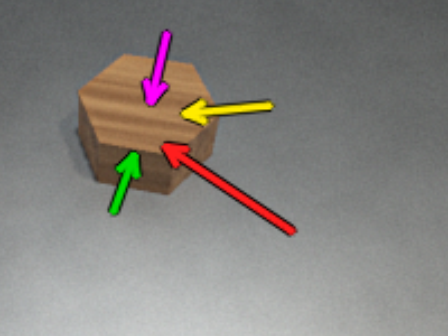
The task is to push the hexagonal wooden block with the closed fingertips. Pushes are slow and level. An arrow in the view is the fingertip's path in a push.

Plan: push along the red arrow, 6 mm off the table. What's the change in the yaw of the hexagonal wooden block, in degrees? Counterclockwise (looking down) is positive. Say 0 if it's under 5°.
0
